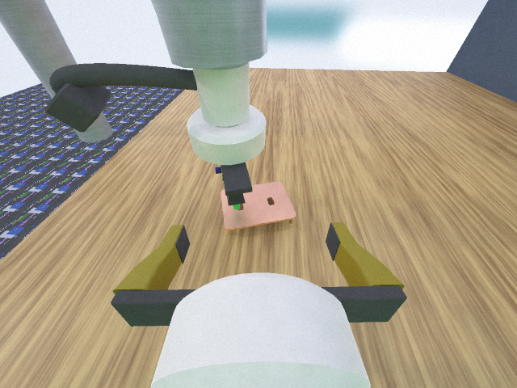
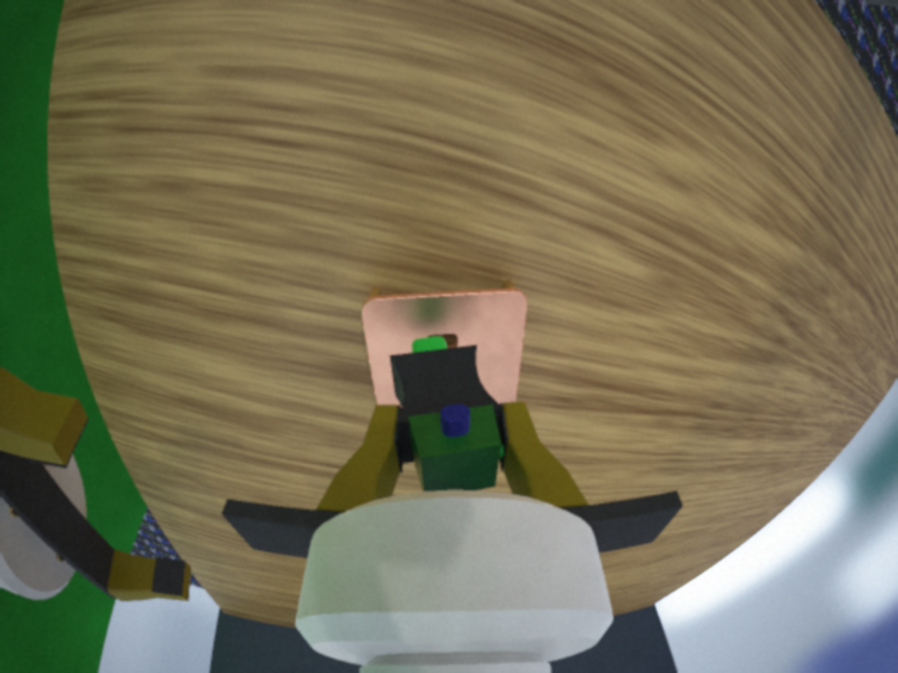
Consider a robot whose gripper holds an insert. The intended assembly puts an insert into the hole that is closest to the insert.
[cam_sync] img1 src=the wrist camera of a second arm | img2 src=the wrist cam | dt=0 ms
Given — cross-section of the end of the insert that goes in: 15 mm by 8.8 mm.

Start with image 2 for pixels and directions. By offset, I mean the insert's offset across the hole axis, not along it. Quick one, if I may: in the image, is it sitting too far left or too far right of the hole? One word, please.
left

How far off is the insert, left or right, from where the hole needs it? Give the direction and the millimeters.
6.4 mm left

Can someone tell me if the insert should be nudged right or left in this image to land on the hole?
It should be nudged right.

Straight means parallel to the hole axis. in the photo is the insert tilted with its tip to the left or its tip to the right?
left

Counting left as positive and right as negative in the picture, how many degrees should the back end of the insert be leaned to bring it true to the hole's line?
5.5°

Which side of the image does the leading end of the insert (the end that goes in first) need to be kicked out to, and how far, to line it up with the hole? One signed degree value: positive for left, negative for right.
-5.5°

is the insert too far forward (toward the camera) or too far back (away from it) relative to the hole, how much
too far forward, 5.8 mm
